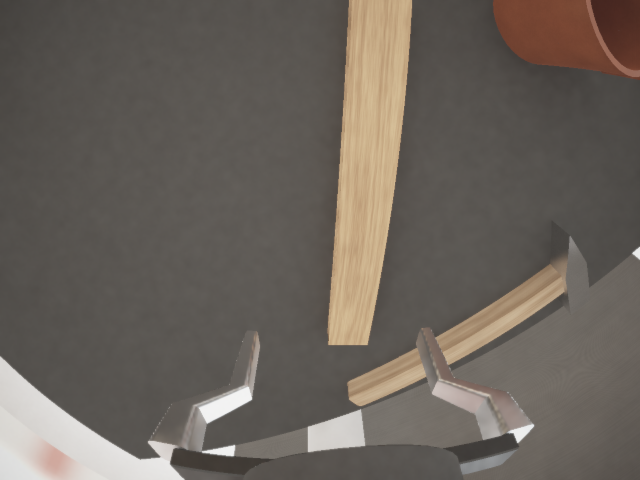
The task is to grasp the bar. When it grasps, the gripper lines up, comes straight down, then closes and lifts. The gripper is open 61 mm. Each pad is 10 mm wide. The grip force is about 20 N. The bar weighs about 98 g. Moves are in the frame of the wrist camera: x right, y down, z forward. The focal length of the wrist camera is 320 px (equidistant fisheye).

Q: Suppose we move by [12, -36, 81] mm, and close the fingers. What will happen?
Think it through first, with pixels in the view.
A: Open fingertips: [302, 242] and [399, 242]
Their height above the table: 34 mm
Way in: clear.
Between the pads: nothing. They close 15 mm short of it.
Answer: The fingers miss it, and close on air.
